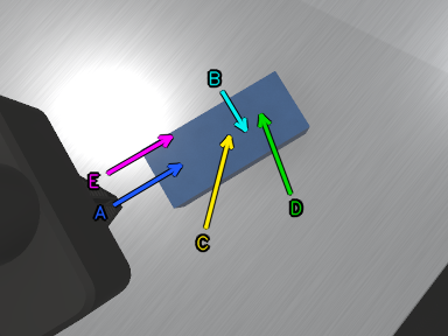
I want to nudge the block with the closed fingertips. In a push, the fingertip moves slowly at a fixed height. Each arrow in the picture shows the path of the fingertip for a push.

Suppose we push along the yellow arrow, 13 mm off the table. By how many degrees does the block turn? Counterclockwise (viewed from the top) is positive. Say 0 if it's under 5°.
-17
